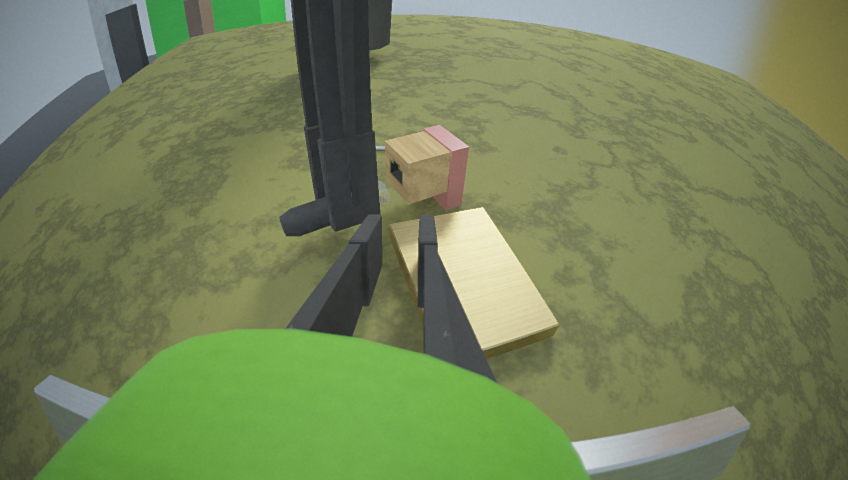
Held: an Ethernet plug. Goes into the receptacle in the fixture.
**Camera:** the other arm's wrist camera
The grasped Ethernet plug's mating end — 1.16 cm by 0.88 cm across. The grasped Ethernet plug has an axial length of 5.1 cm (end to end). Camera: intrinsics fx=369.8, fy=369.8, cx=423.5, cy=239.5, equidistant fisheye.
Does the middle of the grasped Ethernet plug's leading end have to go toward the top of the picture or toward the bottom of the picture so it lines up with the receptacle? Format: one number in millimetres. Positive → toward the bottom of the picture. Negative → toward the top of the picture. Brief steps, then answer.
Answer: Tip at [384, 192], receptacle at [396, 172]
Gap along the axis ≈ 8.6 mm
Pushed straight in, it lands at [400, 187]
Its miss has a component of 15.4 px toward the bottom of the picture
Scale that way ≈ 2.03 px/mm
Offset = 15.4 / 2.03 = 7.6 mm
Answer: -7.6

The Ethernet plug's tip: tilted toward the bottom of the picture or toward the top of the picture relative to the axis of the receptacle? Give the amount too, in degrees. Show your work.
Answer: Tip at [384, 192]
50 mm back along its center line: [285, 225]
If it were straight, that would be at [285, 225]
The difference has a component of 0.0 px toward the bottom of the picture
At about 2.23 px/mm, that's 0.0 / 2.23 = 0.0 mm
Its back end leans asin(0.0 / 50) = 0° that way
Answer: 0°

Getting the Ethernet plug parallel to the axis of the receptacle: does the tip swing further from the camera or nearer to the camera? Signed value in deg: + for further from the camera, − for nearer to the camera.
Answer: 0

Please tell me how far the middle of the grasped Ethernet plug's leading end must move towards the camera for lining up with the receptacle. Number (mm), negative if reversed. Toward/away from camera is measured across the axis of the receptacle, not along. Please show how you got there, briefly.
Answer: Tip at [384, 192], receptacle at [396, 172]
Gap along the axis ≈ 8.6 mm
Pushed straight in, it lands at [400, 187]
Its miss has a component of 0.4 px further from the camera
Scale that way ≈ 0.79 px/mm
Offset = 0.4 / 0.79 = 0.5 mm
Answer: +0.5

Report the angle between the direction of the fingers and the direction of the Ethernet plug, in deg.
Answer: 92°

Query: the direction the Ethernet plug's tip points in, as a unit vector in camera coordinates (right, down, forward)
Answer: [0.86, -0.33, 0.40]

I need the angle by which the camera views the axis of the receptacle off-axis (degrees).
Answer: 67°

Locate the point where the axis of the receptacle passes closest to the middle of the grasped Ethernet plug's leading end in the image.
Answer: [380, 177]

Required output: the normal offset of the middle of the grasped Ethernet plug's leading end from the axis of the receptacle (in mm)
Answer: 7.6 mm
